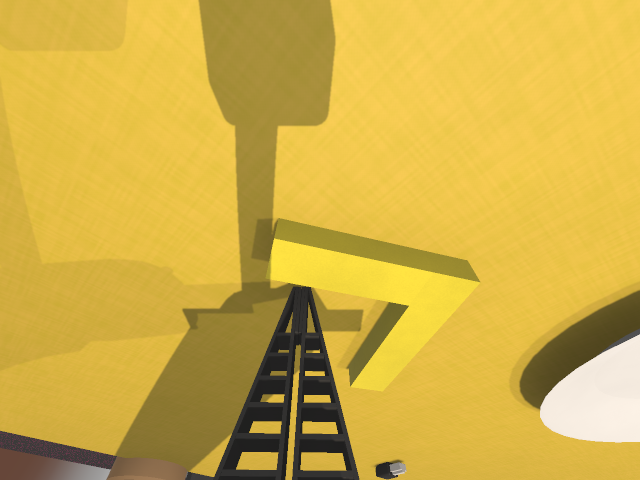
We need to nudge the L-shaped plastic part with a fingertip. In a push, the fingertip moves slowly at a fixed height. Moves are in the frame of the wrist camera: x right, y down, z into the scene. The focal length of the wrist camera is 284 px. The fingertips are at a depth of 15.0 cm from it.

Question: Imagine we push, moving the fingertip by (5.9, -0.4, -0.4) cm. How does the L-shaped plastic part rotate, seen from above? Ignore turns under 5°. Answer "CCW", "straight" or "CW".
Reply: CW

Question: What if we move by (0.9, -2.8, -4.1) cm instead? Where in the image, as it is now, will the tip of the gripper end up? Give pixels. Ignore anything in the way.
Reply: (318, 241)
